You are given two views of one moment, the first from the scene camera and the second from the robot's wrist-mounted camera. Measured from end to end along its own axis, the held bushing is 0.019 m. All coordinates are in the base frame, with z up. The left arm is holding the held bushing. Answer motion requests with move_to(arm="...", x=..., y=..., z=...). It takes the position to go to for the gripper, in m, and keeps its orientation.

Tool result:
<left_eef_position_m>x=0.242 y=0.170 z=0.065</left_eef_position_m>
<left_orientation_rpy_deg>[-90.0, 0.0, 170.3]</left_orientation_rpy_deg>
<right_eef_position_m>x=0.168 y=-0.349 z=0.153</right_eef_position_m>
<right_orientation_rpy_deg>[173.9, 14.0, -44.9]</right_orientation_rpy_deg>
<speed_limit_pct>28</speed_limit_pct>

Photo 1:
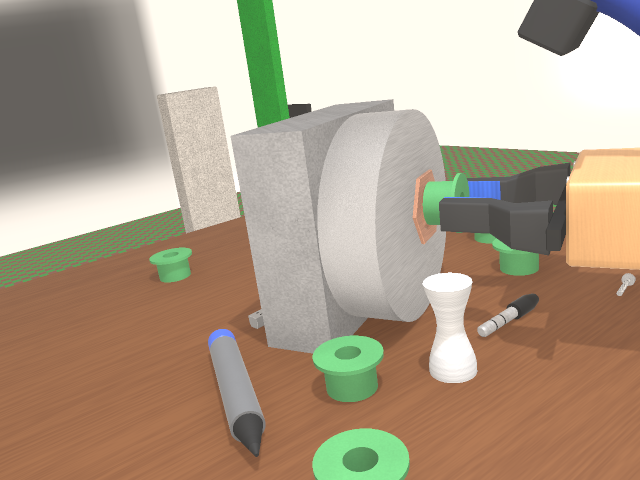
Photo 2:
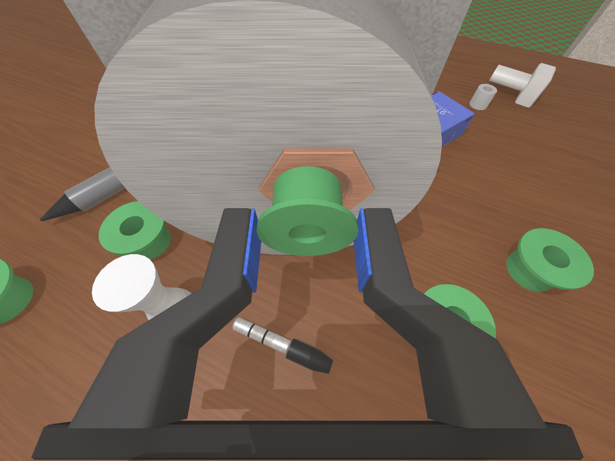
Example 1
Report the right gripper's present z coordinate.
0.153

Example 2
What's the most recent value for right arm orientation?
[173.9, 14.0, -44.9]

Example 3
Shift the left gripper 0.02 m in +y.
move_to(arm="left", x=0.242, y=0.190, z=0.065)
